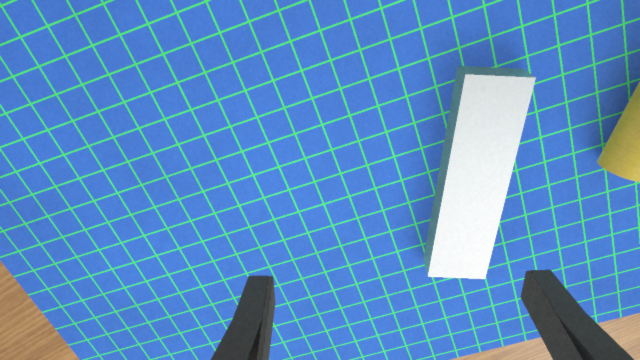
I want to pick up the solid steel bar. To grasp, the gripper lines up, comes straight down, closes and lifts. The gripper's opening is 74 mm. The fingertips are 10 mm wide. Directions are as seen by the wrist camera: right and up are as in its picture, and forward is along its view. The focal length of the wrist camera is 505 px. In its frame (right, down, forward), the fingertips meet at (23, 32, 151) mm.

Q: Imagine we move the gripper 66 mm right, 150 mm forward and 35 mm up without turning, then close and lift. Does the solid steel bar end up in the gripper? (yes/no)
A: yes

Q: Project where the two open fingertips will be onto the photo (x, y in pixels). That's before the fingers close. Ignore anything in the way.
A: (408, 176) and (532, 173)

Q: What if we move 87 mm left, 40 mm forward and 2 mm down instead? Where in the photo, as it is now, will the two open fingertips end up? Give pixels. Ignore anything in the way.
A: (55, 271) and (249, 267)

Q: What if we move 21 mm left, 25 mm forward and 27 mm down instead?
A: (221, 350) and (434, 346)

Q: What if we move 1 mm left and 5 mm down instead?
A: (271, 303) and (519, 299)

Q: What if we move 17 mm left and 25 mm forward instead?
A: (231, 273) and (443, 268)

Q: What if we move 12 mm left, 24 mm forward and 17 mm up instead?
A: (245, 223) and (459, 219)

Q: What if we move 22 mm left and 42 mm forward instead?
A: (227, 265) and (421, 261)
